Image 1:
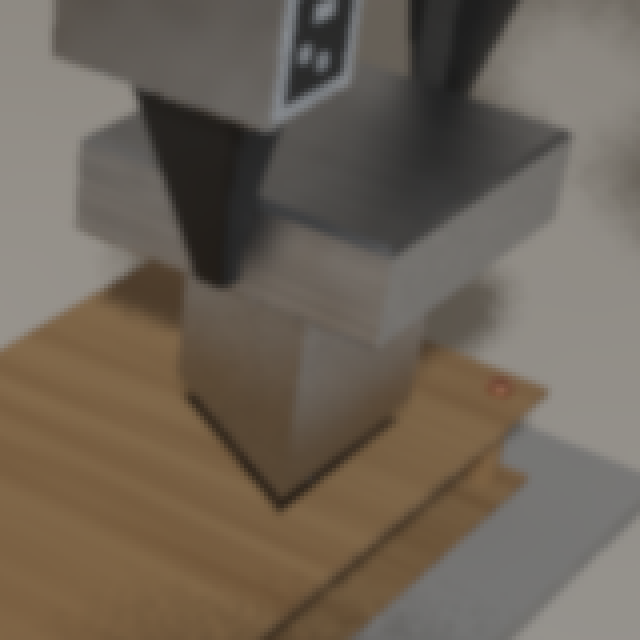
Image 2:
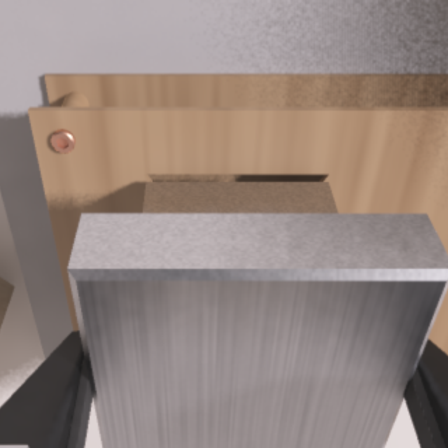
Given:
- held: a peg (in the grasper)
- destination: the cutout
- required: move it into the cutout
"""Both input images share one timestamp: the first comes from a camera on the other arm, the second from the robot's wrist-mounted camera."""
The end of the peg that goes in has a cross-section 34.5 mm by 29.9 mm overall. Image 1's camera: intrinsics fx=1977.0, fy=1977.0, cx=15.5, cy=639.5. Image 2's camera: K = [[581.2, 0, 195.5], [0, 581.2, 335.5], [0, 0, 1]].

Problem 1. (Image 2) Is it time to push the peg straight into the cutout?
Yes. It's lined up and straight, so guide it straight in.
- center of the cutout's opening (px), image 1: (287, 434)
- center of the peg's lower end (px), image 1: (289, 420)
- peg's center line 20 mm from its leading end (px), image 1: (306, 297)
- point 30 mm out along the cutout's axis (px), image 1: (314, 247)
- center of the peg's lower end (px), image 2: (234, 226)
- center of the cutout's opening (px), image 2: (234, 219)
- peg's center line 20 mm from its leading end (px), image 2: (240, 290)
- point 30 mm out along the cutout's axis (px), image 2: (242, 320)
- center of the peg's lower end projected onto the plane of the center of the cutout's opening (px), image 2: (234, 219)
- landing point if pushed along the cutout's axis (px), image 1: (287, 434)
